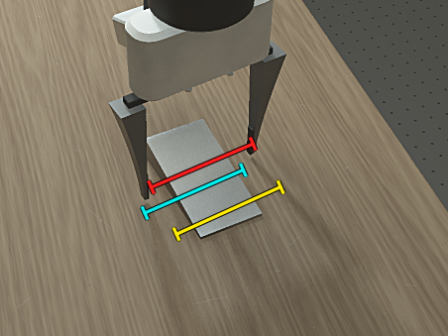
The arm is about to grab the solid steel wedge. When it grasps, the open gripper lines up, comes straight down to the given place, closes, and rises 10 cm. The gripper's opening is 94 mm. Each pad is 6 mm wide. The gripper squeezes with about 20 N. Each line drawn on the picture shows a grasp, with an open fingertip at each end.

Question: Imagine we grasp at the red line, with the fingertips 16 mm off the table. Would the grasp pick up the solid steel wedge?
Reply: No.
